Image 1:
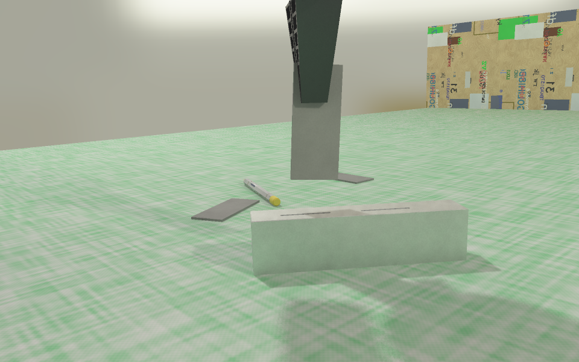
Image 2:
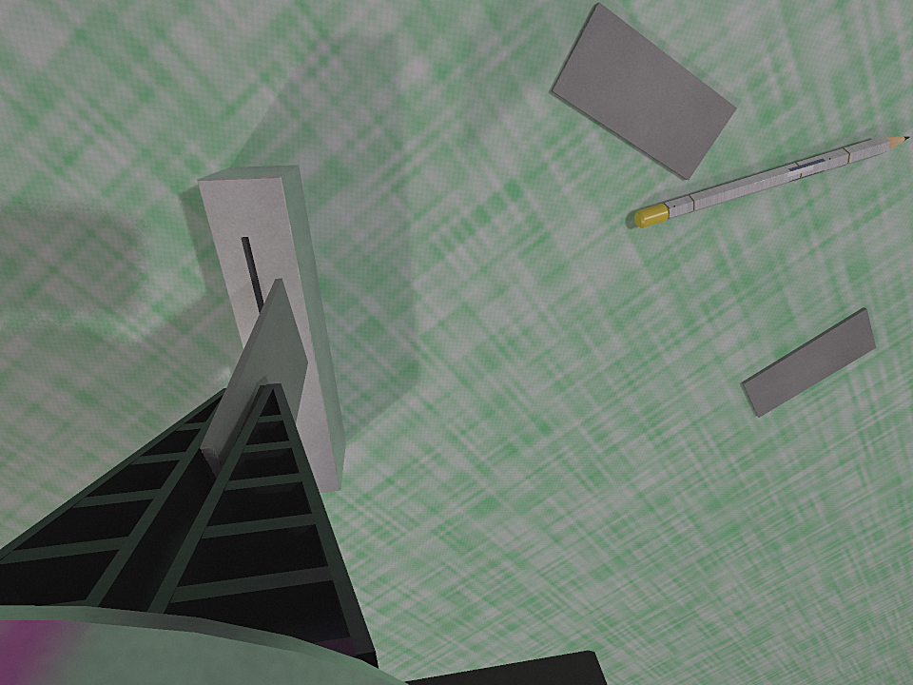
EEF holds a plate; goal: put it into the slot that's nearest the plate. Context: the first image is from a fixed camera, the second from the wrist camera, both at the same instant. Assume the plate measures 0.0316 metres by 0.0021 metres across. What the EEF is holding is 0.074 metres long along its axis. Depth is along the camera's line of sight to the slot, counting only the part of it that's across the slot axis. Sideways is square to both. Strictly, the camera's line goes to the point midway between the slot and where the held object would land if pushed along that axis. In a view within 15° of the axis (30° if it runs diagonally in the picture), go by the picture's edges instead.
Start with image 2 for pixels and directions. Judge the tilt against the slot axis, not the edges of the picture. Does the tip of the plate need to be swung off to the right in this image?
Yes.

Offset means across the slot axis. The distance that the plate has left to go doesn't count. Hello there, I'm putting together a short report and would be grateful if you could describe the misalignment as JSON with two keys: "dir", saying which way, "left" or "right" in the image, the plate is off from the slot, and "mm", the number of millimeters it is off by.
{"dir": "right", "mm": 16.6}

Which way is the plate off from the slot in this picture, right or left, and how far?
Right, 16.6 mm

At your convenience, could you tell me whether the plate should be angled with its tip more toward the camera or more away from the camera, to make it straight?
Away

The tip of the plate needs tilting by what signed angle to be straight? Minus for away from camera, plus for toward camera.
-1.9°

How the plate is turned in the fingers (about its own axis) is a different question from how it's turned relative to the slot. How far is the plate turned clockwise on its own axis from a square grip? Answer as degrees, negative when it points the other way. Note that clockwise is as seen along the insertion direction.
-4.2

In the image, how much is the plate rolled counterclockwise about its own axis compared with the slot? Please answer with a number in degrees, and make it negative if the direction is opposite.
4.2

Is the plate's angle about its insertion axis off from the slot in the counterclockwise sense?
Yes.

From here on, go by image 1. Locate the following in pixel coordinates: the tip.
(314, 179)

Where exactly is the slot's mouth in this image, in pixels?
(305, 214)

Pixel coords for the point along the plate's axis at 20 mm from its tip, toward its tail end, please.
(315, 149)

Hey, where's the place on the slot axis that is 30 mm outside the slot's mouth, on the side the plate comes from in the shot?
(304, 167)

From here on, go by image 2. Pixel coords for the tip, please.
(292, 322)

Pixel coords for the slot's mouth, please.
(255, 282)

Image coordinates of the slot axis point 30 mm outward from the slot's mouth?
(229, 316)

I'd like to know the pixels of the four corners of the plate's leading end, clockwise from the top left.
(275, 278), (282, 277), (308, 362), (302, 363)

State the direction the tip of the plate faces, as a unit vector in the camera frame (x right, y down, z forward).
[-0.17, -0.51, 0.84]

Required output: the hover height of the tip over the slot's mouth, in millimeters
19.0

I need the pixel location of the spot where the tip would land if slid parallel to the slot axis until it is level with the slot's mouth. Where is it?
(302, 301)

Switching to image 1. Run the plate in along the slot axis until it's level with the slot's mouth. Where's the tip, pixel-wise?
(314, 207)

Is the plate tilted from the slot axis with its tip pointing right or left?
Left

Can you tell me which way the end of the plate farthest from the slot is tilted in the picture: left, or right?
Right
